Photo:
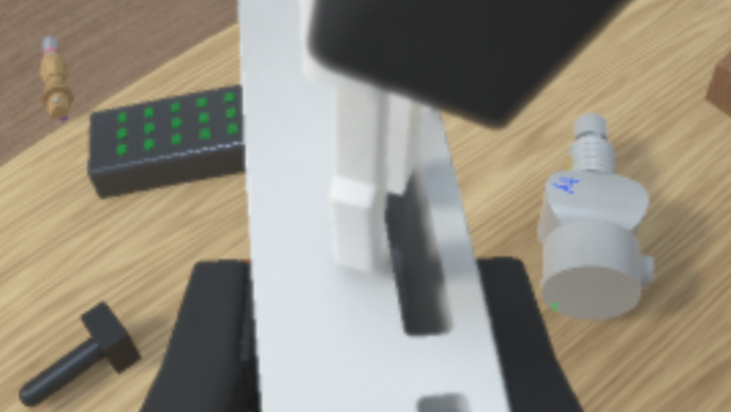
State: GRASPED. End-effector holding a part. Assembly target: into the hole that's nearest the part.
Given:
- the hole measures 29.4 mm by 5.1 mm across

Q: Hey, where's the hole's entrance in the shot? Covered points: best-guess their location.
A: (407, 217)
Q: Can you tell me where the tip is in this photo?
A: (391, 173)
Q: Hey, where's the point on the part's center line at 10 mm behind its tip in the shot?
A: (395, 108)
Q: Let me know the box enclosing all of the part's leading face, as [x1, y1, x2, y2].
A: [333, 89, 440, 273]
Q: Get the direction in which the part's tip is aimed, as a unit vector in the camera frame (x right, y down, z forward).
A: [-0.04, 0.50, 0.86]
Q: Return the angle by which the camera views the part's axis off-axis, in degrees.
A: 40.2 degrees
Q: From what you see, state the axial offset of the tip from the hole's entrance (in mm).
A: 3.1 mm
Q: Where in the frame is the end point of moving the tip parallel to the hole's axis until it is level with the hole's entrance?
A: (389, 191)
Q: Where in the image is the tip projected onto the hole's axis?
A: (409, 199)
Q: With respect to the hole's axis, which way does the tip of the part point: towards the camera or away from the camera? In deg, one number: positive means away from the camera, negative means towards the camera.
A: 0.0
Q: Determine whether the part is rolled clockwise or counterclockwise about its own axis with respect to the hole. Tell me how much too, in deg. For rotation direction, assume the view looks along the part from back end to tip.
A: clockwise, 24.8 degrees
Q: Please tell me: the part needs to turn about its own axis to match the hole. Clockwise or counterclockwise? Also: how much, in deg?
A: counterclockwise, 24.8 degrees
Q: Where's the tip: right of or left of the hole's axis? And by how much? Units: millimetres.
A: left, 2.2 mm
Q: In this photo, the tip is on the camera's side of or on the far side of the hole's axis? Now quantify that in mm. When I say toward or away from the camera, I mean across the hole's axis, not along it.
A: far side, 3.2 mm
